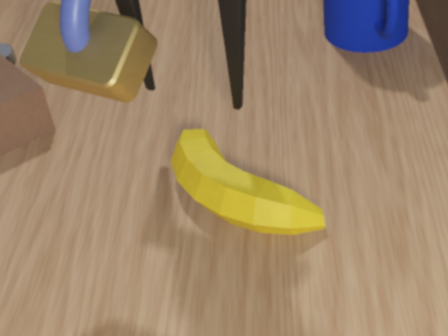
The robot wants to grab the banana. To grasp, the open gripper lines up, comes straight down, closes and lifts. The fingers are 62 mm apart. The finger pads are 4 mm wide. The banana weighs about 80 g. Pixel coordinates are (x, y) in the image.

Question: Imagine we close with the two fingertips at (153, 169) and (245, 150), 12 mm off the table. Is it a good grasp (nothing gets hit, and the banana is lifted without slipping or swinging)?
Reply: Yes.
